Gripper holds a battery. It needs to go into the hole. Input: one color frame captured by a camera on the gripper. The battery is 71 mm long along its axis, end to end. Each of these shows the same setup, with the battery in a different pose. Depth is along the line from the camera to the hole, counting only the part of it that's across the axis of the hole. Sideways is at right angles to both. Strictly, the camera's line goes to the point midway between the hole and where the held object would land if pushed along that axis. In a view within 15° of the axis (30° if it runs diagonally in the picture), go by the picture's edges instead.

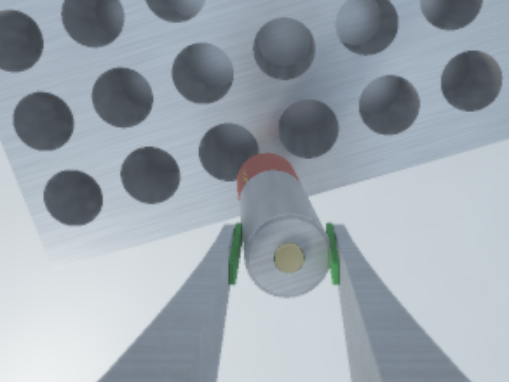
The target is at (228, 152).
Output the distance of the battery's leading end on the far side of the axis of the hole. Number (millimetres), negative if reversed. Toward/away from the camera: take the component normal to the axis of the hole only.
4.0
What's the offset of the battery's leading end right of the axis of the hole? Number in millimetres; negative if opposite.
15.5
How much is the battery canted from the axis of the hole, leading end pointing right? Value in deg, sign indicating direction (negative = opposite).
-5
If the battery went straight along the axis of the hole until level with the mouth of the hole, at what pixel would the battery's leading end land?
(267, 170)

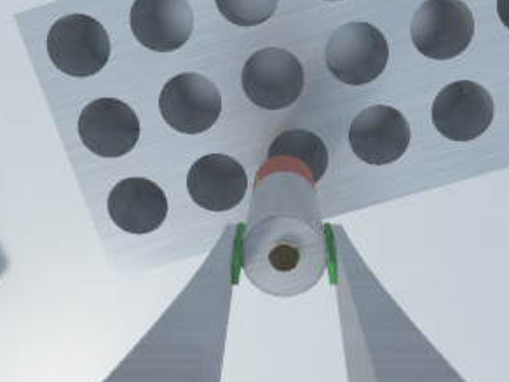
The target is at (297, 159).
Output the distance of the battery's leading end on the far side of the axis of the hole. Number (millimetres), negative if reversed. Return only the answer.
6.7
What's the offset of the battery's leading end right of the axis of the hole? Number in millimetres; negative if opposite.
-5.2
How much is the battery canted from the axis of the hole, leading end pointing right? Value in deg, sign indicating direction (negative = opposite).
0
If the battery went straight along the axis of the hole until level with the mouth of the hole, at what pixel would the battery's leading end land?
(283, 177)

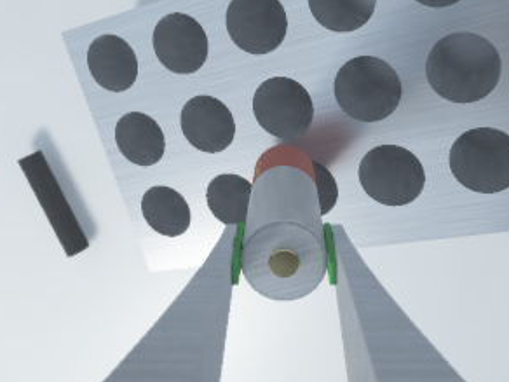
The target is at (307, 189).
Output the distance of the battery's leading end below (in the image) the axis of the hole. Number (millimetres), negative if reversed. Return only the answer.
-6.5
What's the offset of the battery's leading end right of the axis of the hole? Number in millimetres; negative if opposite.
-7.6
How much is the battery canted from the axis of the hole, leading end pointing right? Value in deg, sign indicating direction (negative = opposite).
-19
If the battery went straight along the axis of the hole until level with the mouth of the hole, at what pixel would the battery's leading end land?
(287, 169)

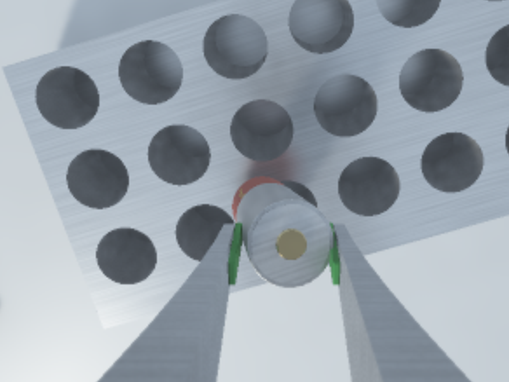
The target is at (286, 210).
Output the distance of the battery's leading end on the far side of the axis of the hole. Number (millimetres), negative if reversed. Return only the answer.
-3.0
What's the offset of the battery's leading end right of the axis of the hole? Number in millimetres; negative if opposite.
-9.0
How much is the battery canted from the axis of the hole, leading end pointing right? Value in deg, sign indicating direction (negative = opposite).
-7
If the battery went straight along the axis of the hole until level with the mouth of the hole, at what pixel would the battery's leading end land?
(262, 201)

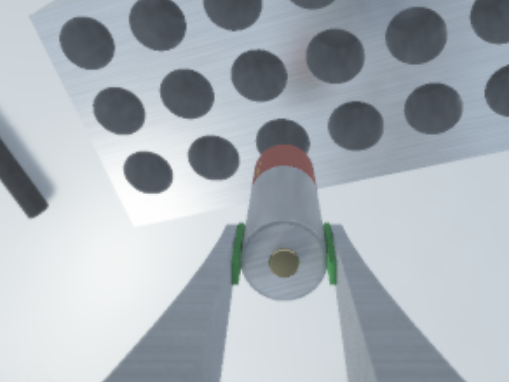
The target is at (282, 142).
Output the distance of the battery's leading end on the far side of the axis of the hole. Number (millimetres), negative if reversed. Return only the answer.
-8.8
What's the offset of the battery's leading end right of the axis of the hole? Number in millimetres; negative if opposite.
2.9
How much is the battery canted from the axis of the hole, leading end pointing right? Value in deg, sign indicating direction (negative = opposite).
-3
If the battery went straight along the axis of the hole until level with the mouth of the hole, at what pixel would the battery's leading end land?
(293, 125)

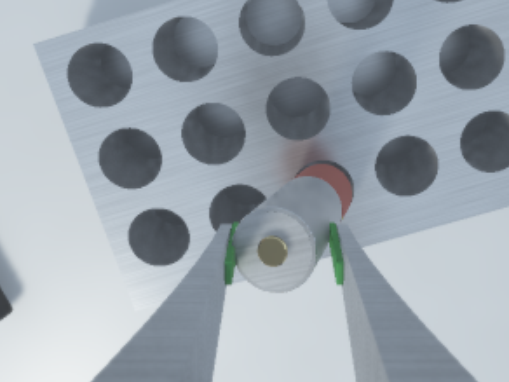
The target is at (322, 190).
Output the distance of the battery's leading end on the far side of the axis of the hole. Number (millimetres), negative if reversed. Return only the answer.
0.1
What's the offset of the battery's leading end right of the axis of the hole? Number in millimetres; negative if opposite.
-0.3
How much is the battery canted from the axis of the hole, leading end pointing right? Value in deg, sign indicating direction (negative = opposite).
11
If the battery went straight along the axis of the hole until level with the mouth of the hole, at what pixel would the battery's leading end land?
(321, 190)

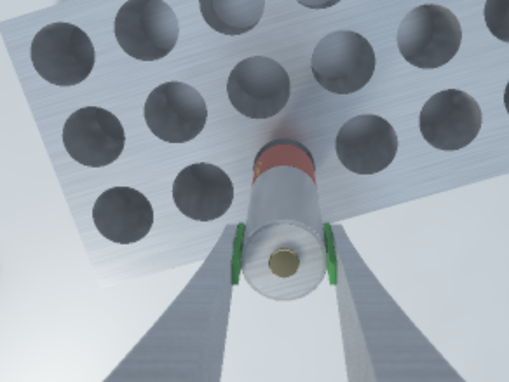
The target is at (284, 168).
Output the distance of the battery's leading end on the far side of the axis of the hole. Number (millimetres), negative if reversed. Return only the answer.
0.0
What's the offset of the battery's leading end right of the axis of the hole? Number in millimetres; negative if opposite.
0.0
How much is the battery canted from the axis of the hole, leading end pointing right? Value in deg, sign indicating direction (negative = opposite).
0
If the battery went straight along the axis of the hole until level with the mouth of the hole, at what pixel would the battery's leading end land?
(284, 168)

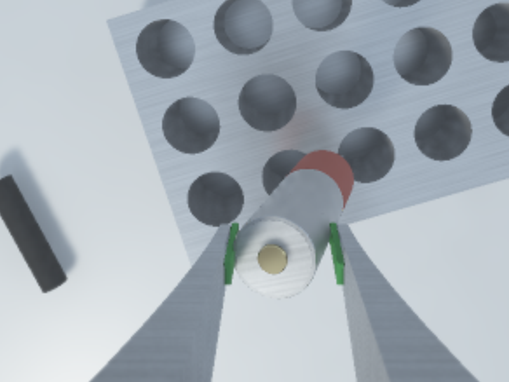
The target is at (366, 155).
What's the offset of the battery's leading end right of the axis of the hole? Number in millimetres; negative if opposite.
-17.7
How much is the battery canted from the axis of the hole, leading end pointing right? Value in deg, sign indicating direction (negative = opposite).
13
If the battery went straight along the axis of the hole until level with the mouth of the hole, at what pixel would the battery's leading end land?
(319, 161)
